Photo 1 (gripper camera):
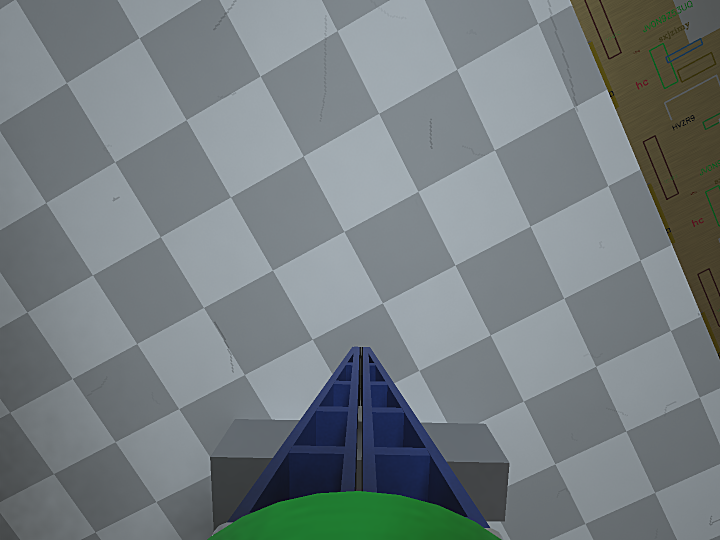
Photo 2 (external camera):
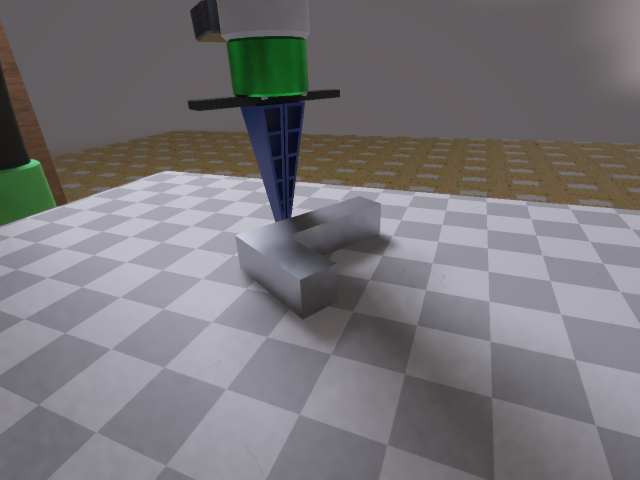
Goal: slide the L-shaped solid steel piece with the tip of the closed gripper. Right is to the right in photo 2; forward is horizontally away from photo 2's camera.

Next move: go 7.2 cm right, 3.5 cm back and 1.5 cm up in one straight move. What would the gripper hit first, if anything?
The L-shaped solid steel piece
